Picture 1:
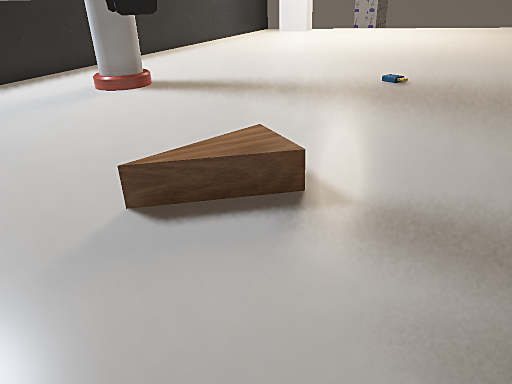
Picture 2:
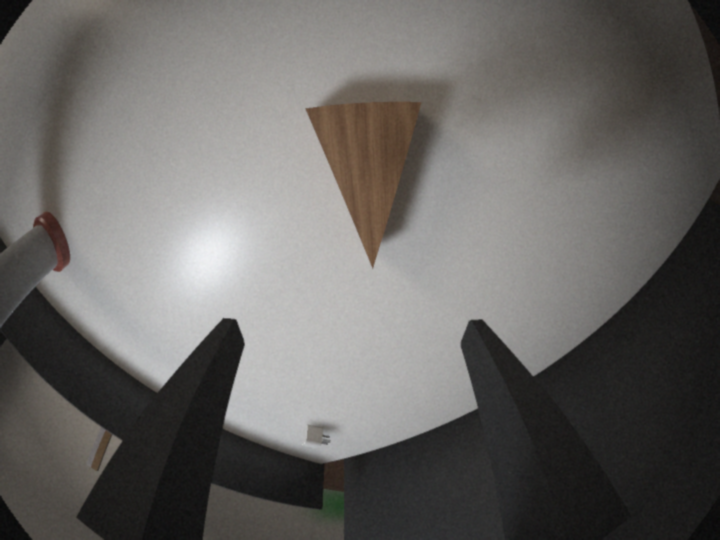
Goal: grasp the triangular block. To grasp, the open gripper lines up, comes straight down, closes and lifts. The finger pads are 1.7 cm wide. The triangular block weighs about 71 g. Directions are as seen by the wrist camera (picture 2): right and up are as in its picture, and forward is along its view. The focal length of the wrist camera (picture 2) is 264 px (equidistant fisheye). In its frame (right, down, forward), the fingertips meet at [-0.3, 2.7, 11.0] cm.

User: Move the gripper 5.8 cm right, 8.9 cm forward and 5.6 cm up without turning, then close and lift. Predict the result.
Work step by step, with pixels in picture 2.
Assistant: Open fingertips: [366, 231] and [487, 236]
Their height above the table: 1.1 cm
Way in: a finger hits the triangular block at [361, 241].
Answer: A finger hits the triangular block on the way in.

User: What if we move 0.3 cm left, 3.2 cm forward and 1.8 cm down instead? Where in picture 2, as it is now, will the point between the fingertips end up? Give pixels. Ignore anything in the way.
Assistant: [348, 352]

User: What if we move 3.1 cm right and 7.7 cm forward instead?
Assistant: [398, 308]
